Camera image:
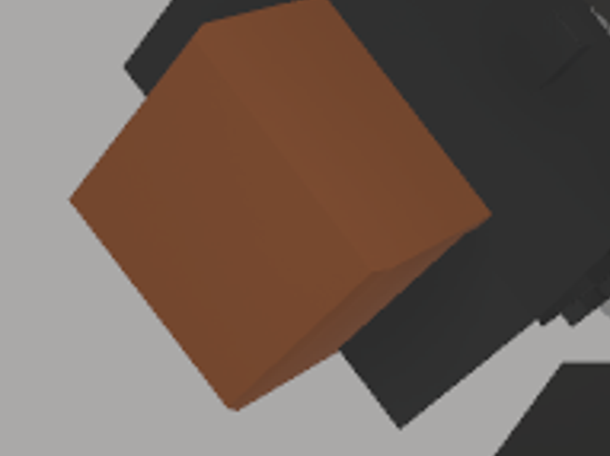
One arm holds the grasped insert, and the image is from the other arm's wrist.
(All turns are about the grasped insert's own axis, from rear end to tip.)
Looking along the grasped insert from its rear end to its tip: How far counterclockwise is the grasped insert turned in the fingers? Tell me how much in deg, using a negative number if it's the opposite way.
+13.7
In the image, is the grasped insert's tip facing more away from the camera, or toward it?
Toward
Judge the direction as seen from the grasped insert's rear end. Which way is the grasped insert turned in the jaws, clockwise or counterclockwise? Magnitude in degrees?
Counterclockwise, 13.7°
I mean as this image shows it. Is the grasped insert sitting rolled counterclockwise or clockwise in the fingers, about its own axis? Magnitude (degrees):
Clockwise, 13.7°
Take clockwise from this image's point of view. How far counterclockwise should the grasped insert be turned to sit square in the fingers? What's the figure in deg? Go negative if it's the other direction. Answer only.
+13.7
